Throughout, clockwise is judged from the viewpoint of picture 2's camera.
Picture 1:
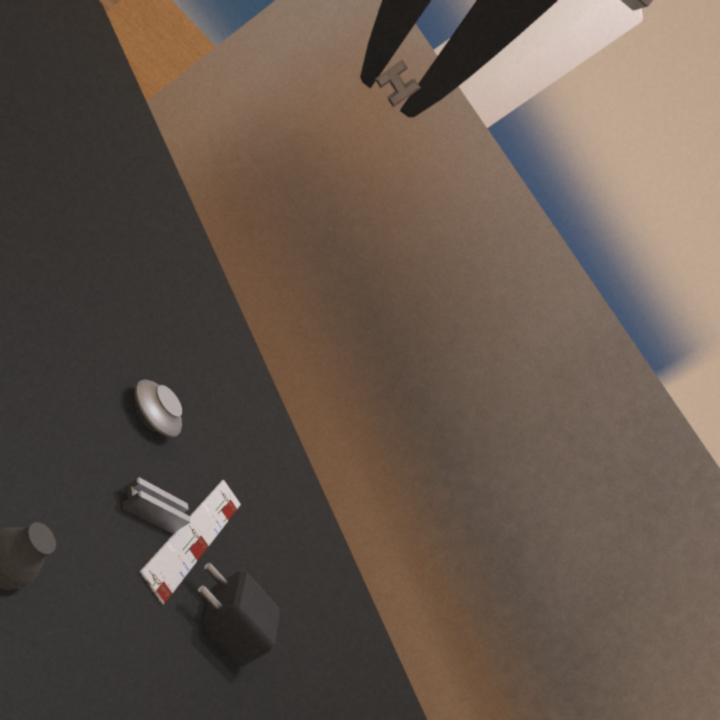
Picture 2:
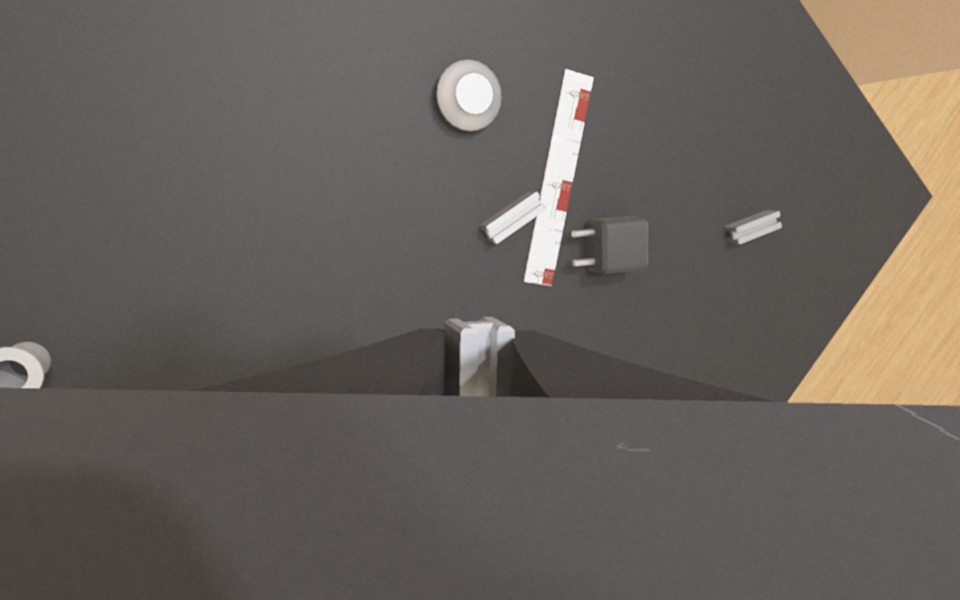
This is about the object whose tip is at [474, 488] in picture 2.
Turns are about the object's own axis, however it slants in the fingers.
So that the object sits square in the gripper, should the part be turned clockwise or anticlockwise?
Clockwise
